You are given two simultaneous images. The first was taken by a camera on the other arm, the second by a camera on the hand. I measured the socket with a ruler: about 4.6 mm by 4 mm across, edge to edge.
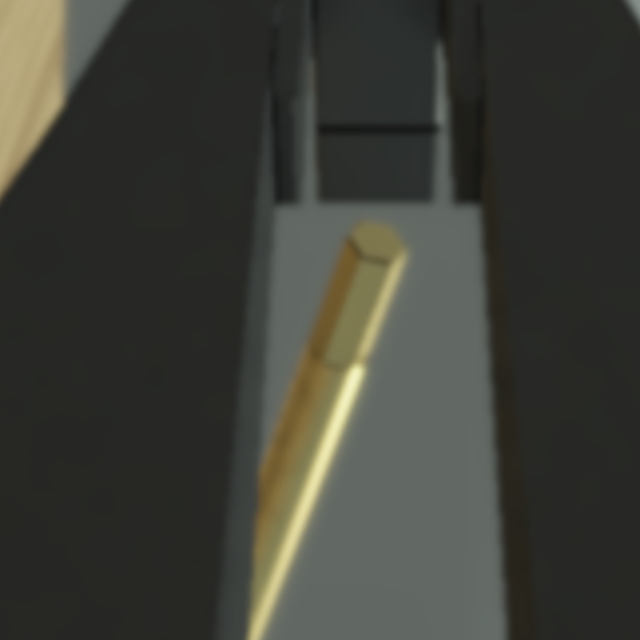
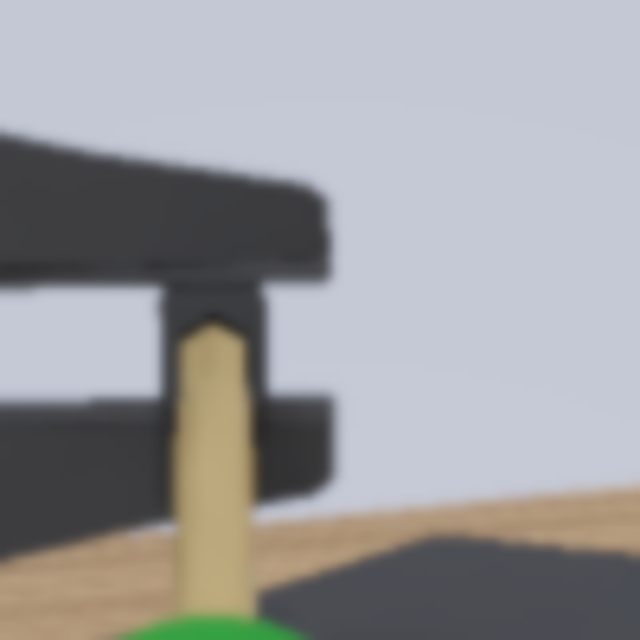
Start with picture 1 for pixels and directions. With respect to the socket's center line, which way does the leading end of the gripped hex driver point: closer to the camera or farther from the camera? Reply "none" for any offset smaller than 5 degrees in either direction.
none
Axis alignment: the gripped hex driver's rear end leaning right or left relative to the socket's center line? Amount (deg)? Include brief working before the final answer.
Leading end at (377, 240)
30 mm back along its center line: (268, 530)
If it were straight, that would be at (377, 536)
The difference has a component of 108.6 px left
At about 13.69 px/mm, that's 108.6 / 13.69 = 7.9 mm
Its rear end leans asin(7.9 / 30) = 15° that way, so its leading end points right
=> 15 degrees left
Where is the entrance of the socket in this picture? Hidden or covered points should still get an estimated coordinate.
(377, 170)
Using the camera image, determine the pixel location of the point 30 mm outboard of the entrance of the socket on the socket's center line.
(377, 484)
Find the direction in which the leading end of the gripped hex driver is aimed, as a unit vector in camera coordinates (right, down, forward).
[0.26, -0.79, -0.55]
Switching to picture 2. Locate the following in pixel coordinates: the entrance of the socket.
(214, 353)
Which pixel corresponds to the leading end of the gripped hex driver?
(214, 357)
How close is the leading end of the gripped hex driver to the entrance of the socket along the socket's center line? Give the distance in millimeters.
6.0 mm
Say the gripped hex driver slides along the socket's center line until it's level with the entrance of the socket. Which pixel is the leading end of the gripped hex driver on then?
(214, 352)
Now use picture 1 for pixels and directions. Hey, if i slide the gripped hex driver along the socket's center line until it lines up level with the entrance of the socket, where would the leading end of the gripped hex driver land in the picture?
(377, 170)
